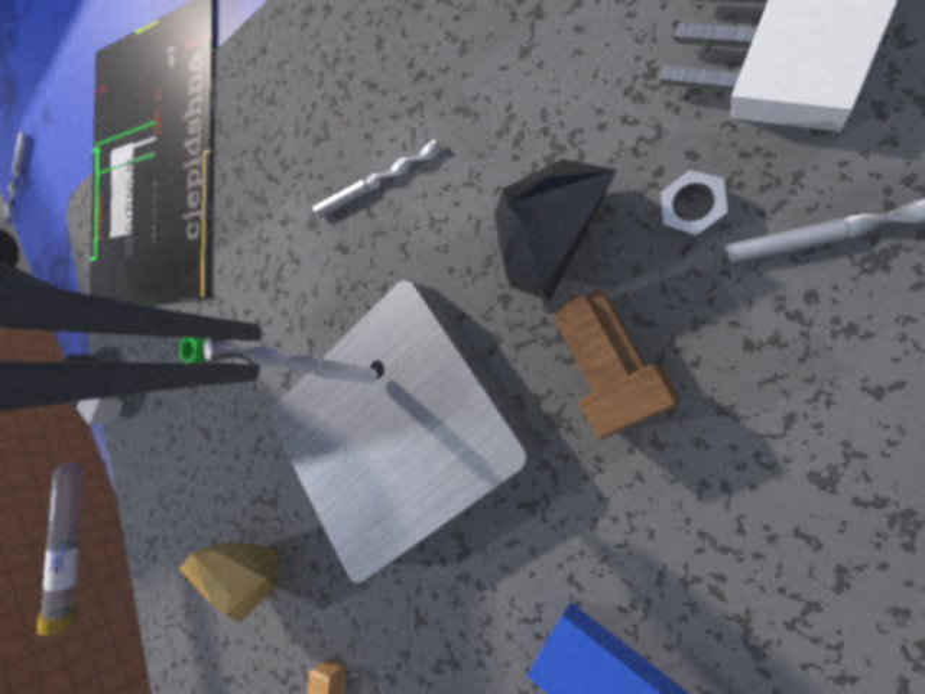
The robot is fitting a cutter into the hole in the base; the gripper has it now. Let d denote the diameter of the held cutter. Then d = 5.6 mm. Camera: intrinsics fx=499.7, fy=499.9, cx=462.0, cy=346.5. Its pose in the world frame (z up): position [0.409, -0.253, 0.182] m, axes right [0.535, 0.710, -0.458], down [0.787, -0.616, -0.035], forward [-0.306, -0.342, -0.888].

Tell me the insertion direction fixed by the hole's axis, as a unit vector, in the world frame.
[0.00, 0.00, -1.00]

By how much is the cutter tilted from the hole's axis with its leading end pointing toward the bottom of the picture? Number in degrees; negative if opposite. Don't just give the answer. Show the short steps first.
Leading end at [371, 376]
50 mm back along its center line: [247, 355]
If it were straight, that would be at [248, 380]
The difference has a component of 25.0 px toward the top of the picture
At about 3.97 px/mm, that's 25.0 / 3.97 = 6.3 mm
Its back end leans asin(6.3 / 50) = 7° that way, so its leading end points toward the bottom of the picture
So: 7

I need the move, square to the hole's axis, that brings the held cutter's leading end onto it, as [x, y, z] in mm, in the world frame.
[-2.5, 0.4, 0.0]

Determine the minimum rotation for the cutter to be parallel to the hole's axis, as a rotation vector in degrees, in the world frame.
[4, 6, 0]

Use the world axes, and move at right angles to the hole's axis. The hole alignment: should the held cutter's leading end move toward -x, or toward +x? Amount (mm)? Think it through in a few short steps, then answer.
Move toward the bottom of the picture ≈ -2.3 mm, along [0.81, -0.58, 0.00]
Move away from the viewer ≈ 1.1 mm, along [-0.58, -0.81, 0.00]
x: -2.3 × 0.81 + 1.1 × -0.58 = -2.5 mm
So: -x, 2.5 mm

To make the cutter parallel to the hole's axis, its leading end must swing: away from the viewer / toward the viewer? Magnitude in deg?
away, 1°

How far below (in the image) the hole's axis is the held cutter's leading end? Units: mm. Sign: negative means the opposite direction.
2.3

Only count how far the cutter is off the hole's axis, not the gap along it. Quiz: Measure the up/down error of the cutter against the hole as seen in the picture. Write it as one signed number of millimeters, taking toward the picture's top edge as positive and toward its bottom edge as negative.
-2.3 mm

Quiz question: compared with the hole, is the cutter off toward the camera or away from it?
Toward it
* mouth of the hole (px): [376, 369]
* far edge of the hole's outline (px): [369, 369]
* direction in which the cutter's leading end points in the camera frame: [0.47, 0.16, 0.87]
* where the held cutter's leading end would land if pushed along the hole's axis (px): [379, 376]
